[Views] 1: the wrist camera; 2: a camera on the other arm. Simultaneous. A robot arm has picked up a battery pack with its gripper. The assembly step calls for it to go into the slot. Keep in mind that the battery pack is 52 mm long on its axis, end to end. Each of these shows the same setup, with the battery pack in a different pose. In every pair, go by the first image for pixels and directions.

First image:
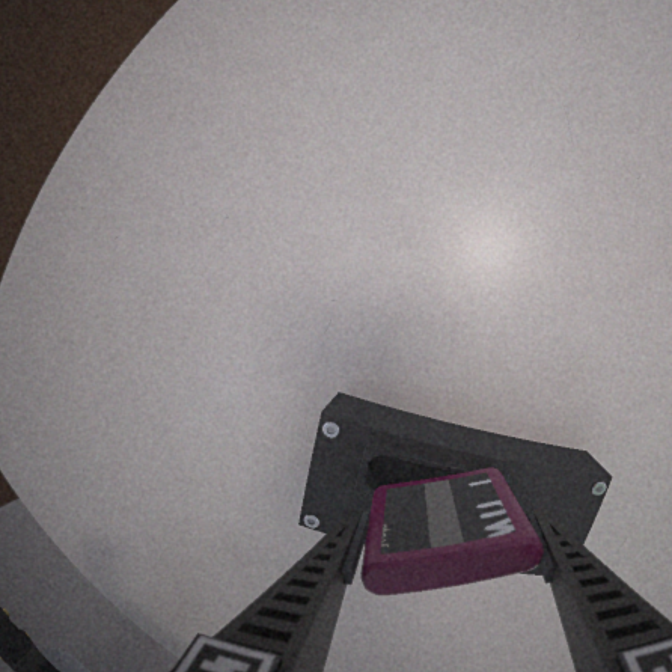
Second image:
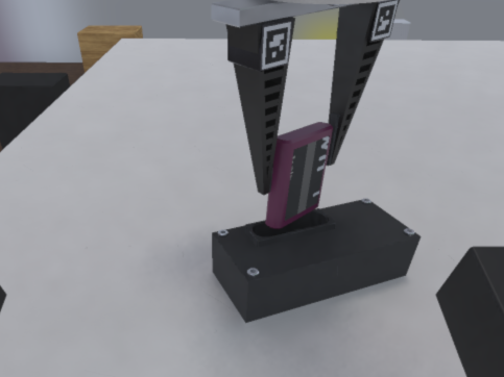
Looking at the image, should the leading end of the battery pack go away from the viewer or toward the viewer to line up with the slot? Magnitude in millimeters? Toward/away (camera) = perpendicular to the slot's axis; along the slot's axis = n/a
Away, 1.0 mm

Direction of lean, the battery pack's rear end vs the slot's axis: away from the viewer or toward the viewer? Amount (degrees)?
Toward, 2°

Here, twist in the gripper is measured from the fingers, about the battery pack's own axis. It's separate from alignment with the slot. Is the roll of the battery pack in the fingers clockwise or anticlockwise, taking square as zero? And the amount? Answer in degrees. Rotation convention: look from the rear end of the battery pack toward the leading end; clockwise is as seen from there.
Anticlockwise, 8°
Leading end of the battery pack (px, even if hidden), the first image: (438, 490)
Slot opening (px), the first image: (432, 487)

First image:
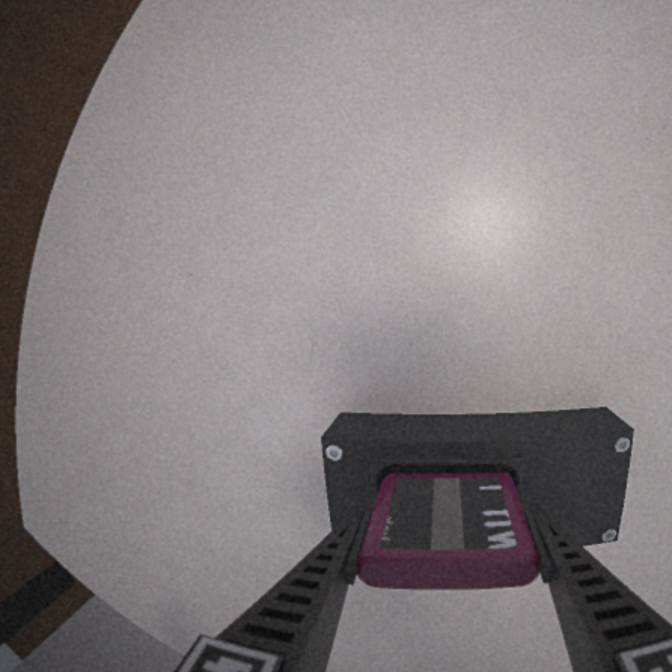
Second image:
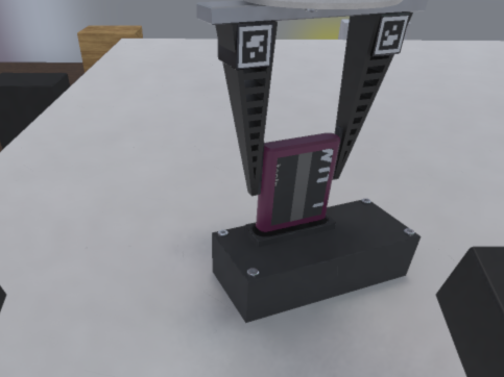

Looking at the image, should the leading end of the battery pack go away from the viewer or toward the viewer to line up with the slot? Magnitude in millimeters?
0.0 mm

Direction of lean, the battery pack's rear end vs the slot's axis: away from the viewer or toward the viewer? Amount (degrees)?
0°

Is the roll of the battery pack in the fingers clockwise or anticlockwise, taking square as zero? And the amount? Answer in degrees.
0°
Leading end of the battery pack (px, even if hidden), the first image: (447, 486)
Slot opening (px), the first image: (447, 485)

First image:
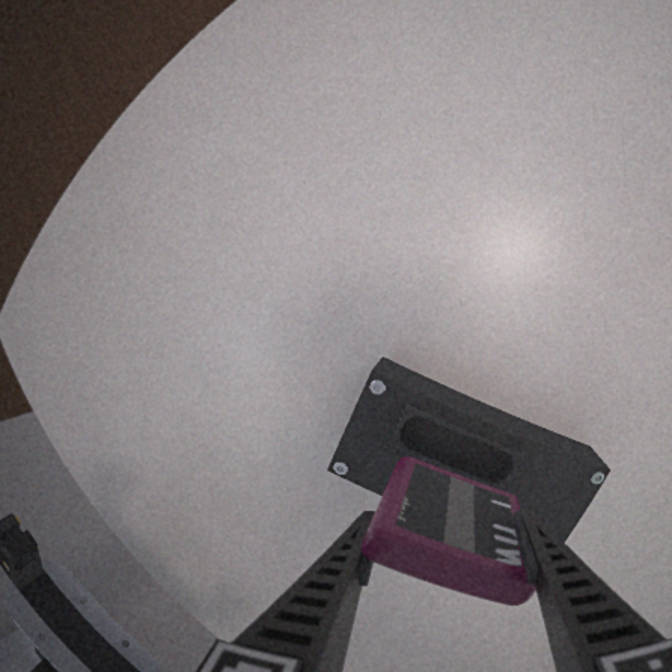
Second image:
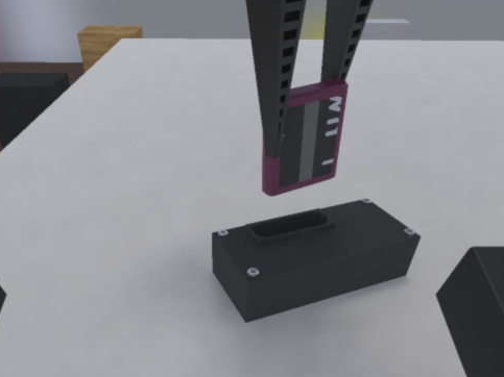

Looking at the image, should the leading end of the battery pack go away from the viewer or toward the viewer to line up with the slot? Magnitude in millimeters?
Toward, 2.7 mm

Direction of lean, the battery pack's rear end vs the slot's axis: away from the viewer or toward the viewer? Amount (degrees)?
Toward, 2°

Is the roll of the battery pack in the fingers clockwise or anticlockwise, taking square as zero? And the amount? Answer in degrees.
Clockwise, 23°
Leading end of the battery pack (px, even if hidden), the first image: (456, 488)
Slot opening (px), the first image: (457, 451)
